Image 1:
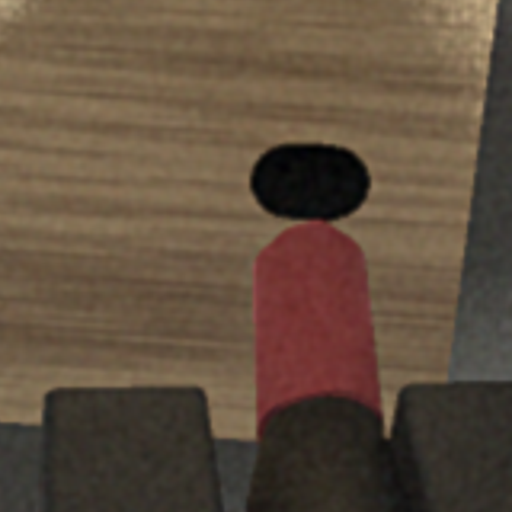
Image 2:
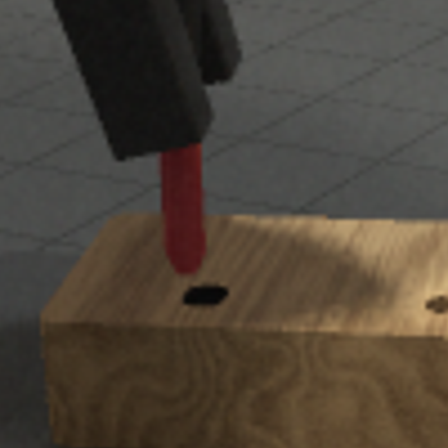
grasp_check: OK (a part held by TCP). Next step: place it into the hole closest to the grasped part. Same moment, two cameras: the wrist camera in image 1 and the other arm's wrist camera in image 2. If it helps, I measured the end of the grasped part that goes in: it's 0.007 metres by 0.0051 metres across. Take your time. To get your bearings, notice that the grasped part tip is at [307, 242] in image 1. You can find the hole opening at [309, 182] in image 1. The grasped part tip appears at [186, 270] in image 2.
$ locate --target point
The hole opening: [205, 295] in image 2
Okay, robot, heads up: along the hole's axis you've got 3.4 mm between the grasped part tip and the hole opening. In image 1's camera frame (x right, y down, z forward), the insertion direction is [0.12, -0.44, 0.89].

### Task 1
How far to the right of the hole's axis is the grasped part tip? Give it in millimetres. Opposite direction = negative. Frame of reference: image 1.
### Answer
-0.4
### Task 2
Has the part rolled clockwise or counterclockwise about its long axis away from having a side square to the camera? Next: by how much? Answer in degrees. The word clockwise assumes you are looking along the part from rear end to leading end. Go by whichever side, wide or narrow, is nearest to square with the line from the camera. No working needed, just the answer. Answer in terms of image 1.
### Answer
Counterclockwise, 14°
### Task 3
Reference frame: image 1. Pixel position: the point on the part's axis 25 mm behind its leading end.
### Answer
[325, 494]
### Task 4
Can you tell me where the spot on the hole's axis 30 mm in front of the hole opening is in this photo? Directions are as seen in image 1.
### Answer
[332, 477]
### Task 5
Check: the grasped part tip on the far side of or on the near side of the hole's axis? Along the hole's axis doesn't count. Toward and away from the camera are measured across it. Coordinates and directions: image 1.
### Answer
Far side
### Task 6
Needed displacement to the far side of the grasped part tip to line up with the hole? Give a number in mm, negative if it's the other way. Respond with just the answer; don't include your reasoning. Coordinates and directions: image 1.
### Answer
-2.4
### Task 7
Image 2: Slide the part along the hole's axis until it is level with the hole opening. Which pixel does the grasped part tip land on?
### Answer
[187, 294]
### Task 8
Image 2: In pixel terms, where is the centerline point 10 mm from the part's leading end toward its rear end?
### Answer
[182, 198]
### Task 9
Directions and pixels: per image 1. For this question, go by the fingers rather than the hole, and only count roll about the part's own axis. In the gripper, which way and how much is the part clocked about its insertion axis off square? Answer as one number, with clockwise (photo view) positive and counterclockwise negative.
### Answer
-21°
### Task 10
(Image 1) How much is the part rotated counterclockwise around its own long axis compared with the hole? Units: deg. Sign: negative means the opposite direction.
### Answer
22
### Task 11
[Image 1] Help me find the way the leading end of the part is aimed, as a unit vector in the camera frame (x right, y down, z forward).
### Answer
[0.12, -0.44, 0.89]
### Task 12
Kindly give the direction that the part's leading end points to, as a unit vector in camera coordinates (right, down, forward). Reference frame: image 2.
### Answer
[0.01, 0.89, 0.46]
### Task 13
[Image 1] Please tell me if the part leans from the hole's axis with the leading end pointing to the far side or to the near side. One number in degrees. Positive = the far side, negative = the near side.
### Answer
0
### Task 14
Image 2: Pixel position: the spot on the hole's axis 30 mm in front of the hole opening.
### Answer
[194, 75]
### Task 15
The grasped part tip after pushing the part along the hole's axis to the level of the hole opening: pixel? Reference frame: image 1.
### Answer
[305, 214]
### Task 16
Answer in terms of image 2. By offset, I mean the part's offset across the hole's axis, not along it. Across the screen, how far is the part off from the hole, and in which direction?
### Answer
2.3 mm to the left
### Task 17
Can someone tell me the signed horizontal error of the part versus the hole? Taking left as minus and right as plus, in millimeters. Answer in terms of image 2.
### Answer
-2.3 mm
